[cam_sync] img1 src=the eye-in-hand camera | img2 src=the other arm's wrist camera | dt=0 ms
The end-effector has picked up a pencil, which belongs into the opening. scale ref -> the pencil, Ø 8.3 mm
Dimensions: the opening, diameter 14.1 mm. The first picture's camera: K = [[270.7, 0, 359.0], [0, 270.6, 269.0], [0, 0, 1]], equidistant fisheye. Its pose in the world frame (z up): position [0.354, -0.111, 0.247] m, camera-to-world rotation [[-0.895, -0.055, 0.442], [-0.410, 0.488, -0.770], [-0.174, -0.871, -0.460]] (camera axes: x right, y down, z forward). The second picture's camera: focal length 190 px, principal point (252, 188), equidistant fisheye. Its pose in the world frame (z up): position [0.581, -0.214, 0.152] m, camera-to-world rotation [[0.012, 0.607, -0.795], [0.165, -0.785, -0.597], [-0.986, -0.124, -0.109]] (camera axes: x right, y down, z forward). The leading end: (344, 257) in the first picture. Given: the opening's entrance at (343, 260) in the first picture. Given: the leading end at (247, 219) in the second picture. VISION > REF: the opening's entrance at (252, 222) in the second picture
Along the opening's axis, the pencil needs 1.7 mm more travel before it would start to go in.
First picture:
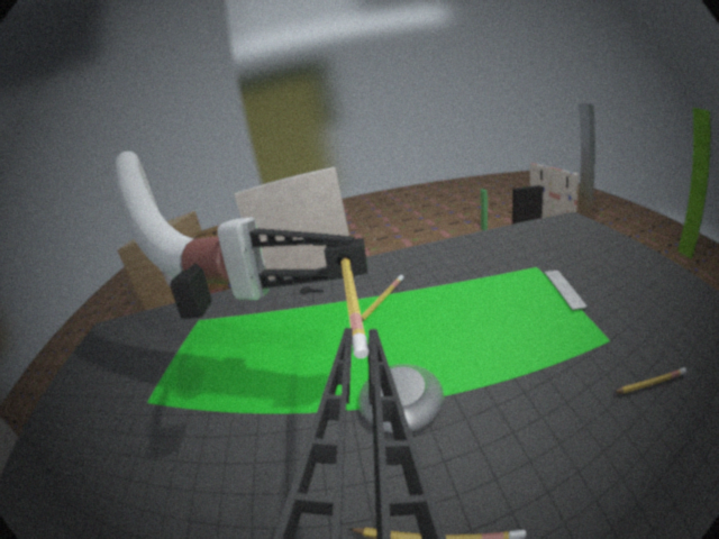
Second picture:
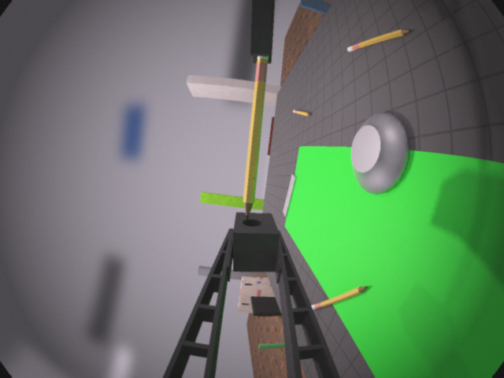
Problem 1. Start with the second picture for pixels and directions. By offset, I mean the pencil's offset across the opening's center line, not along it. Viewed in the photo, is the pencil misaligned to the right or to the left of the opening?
Left

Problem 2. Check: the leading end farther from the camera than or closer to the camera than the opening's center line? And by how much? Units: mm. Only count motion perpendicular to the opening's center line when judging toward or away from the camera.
farther, 1.3 mm

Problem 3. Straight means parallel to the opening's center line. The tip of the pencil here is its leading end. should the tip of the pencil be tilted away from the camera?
yes

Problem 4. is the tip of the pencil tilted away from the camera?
no

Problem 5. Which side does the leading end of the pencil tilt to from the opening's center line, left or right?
left

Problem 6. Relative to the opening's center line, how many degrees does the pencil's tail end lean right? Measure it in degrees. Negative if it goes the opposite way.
3

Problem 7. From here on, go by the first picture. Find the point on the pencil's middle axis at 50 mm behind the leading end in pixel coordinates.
(348, 280)

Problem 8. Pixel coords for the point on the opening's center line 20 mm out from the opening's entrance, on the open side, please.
(342, 268)

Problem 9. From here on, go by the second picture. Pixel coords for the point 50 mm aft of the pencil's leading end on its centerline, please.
(253, 150)

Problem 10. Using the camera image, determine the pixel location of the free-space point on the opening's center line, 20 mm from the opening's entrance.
(253, 195)

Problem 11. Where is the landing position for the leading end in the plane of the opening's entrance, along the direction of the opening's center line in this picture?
(247, 221)

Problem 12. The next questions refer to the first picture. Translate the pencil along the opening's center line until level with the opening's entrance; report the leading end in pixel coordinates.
(344, 257)

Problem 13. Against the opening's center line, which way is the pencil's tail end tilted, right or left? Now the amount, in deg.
right, 7°

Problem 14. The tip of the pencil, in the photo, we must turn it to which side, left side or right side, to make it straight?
right

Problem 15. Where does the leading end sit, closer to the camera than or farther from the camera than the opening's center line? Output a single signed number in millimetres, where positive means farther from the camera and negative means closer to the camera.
-4.1

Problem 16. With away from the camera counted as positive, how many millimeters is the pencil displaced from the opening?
-4.1 mm
